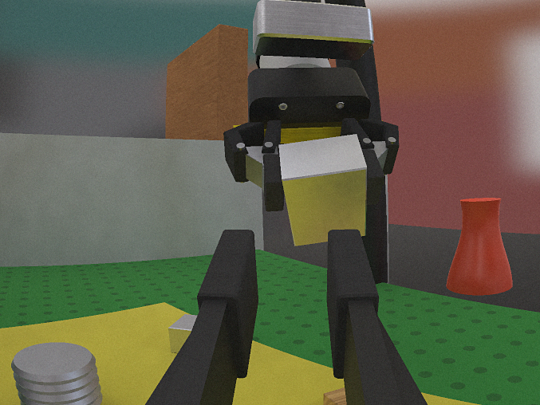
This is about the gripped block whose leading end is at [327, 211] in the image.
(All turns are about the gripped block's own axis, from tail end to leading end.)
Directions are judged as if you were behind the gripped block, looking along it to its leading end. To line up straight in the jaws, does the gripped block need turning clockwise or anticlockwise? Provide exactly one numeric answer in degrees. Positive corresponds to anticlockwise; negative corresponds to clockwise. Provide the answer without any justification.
9
